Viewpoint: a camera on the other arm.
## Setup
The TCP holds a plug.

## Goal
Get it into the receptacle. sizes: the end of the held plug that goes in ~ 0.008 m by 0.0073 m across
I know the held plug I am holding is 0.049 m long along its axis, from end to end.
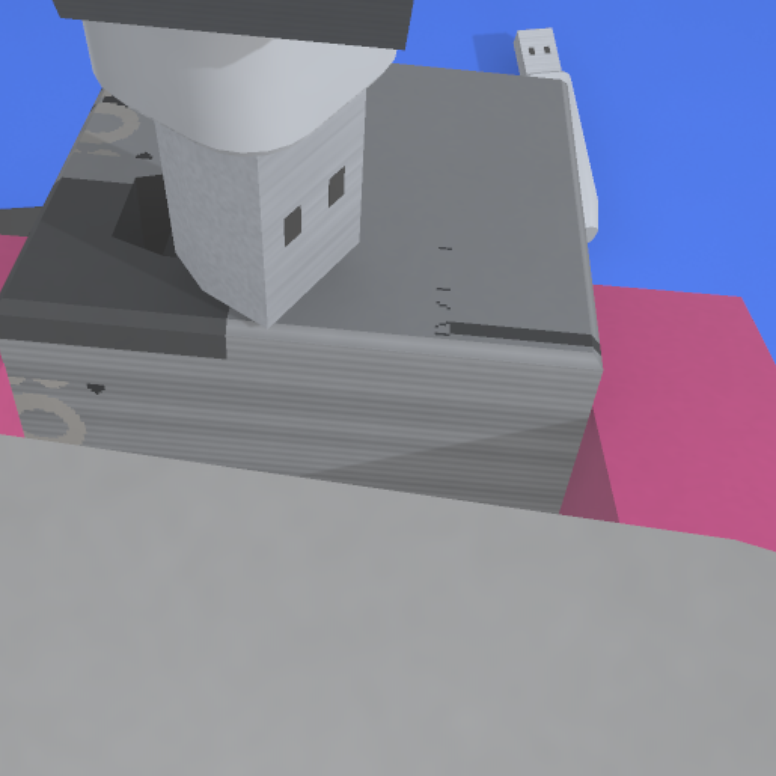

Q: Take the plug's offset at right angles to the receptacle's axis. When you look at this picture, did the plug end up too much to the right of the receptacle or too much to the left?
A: right
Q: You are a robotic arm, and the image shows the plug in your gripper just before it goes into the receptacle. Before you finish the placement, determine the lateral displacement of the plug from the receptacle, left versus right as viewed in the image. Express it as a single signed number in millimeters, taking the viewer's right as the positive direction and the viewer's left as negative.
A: +3.7 mm
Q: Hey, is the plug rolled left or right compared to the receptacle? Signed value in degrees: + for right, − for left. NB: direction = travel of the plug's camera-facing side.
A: -31
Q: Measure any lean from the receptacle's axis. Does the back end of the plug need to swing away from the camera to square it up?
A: Yes
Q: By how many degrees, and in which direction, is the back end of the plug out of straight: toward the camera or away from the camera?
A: 8°, toward the camera
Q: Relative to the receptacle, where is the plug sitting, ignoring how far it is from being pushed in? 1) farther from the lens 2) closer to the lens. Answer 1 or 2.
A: 2
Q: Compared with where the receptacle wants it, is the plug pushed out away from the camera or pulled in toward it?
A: Pulled in
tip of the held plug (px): (261, 256)
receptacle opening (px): (191, 212)
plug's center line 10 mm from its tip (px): (251, 101)
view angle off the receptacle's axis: 55°
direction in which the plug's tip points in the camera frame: [-0.06, 0.55, 0.83]
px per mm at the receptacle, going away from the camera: 10.1
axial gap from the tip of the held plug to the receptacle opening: 0.9 mm
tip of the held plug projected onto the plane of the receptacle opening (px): (262, 269)
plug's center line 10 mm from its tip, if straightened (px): (257, 83)
